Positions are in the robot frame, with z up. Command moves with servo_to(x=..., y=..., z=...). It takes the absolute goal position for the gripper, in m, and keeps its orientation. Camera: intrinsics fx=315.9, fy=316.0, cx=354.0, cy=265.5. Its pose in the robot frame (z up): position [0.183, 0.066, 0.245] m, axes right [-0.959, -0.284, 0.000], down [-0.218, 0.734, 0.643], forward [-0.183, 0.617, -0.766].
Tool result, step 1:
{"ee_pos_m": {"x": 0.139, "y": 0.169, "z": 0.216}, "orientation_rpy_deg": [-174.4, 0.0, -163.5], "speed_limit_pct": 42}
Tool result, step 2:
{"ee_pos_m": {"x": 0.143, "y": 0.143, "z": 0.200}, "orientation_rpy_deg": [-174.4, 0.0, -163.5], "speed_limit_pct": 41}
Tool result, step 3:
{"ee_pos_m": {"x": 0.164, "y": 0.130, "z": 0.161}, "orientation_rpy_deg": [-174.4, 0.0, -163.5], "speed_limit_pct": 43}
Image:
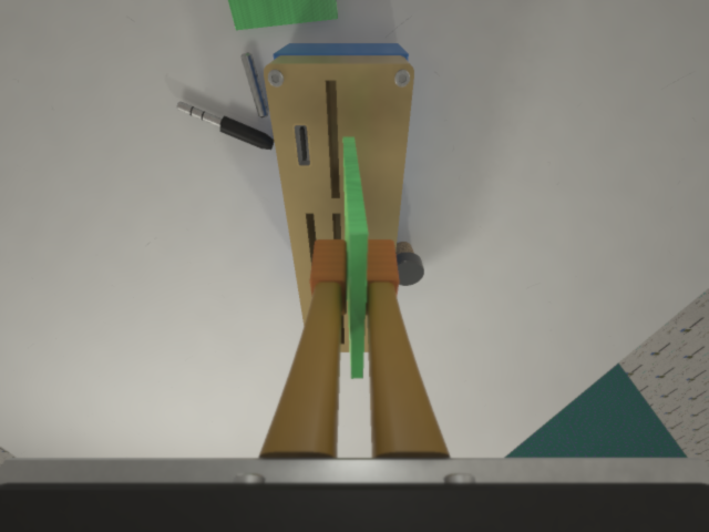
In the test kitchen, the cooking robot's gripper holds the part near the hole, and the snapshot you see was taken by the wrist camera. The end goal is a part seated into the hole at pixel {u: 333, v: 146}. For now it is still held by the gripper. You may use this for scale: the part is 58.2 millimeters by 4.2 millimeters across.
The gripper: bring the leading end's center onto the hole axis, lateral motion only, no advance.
servo_to(x=0.175, y=0.123, z=0.161)
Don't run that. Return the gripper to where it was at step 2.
servo_to(x=0.143, y=0.143, z=0.200)
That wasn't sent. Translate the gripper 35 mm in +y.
servo_to(x=0.164, y=0.165, z=0.161)
